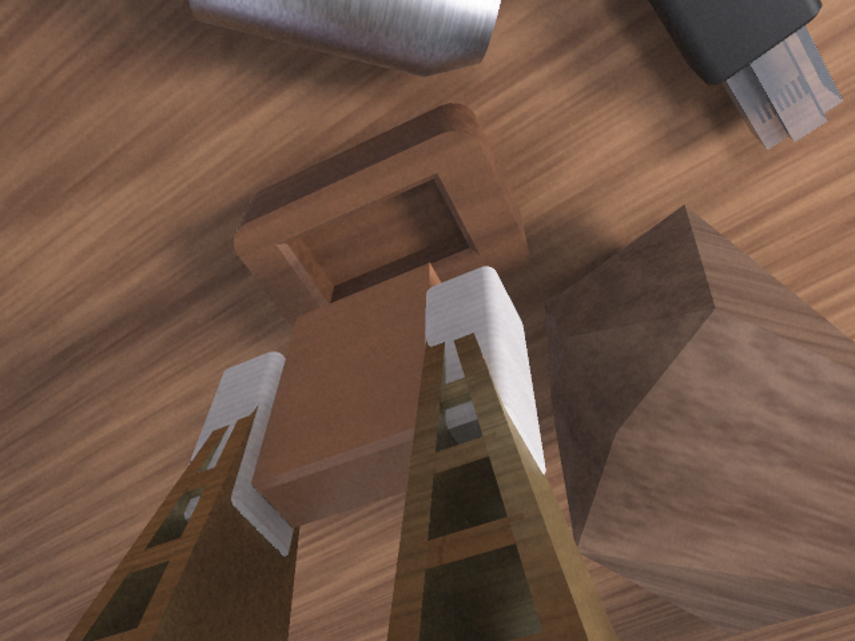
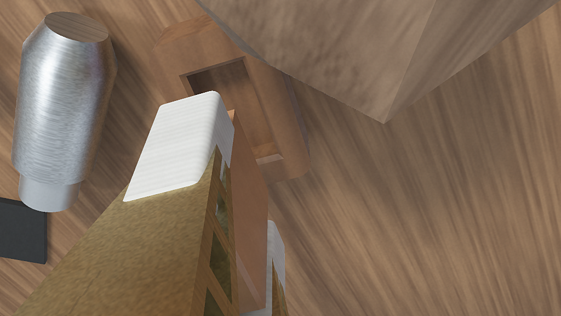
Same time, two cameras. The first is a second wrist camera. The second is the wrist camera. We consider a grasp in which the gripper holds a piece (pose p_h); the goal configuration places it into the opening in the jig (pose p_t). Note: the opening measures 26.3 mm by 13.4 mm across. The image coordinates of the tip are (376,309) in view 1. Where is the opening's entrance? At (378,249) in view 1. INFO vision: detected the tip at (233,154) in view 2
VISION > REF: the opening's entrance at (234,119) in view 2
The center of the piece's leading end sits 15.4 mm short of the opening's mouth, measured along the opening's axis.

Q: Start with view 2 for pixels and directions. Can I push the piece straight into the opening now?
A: Yes. It's lined up and straight, so guide it straight in.

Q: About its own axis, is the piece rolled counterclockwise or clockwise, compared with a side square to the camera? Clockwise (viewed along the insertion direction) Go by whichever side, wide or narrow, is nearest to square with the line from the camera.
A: counterclockwise
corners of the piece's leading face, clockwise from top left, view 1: (305,315), (427,265), (448,302), (329,349)
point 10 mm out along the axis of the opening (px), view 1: (373,283)
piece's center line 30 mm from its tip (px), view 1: (356,467)
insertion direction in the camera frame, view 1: [0.00, -0.59, 0.81]
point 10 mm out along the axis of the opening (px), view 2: (231,143)
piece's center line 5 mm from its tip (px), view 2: (231,169)
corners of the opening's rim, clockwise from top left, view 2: (185,78), (242,61), (278,156), (227,169)
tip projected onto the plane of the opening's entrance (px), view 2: (238,117)
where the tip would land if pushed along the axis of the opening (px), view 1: (383,253)

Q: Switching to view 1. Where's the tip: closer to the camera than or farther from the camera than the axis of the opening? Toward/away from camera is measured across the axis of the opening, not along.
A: farther

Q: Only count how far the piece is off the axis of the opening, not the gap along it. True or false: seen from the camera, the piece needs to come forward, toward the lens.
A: True
